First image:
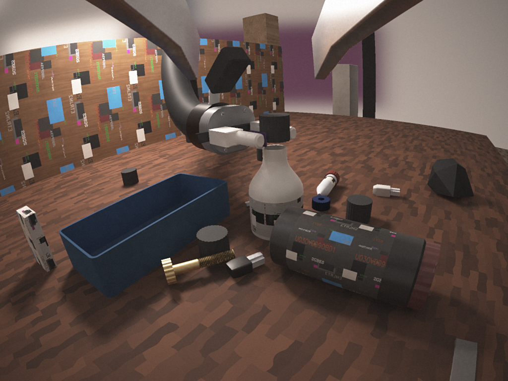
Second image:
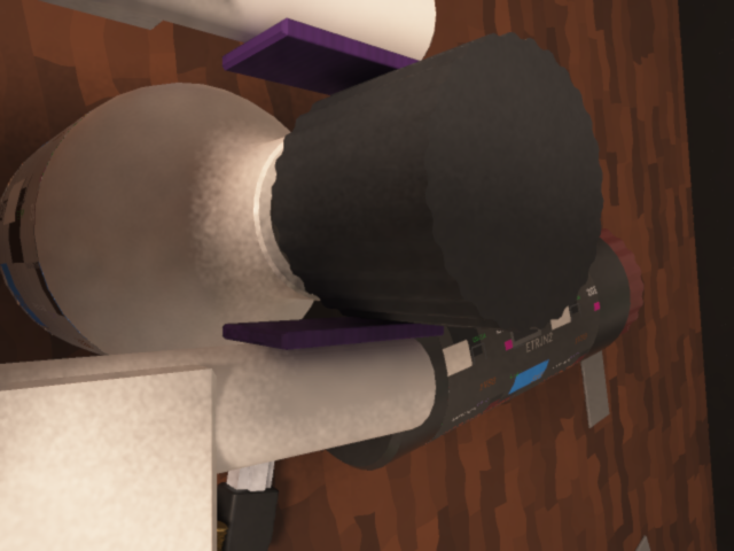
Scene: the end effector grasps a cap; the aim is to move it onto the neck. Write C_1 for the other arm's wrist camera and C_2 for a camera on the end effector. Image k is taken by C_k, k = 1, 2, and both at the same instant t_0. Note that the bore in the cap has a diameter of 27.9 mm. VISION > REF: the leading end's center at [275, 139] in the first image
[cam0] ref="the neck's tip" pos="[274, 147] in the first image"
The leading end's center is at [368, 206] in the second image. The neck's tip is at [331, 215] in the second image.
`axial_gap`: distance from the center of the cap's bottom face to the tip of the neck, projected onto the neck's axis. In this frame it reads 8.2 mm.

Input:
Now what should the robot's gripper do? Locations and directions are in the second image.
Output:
It's lined up and straight, so guide it straight on.
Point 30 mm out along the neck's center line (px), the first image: [273, 119]
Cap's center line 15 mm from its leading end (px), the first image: [274, 125]
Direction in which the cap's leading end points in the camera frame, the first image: [0.05, 0.92, 0.39]
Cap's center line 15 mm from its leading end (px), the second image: [447, 195]
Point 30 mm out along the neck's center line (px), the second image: [488, 196]
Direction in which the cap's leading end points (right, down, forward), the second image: [-0.64, 0.00, 0.77]
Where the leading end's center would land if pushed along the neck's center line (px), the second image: [334, 210]
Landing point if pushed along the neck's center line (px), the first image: [275, 147]
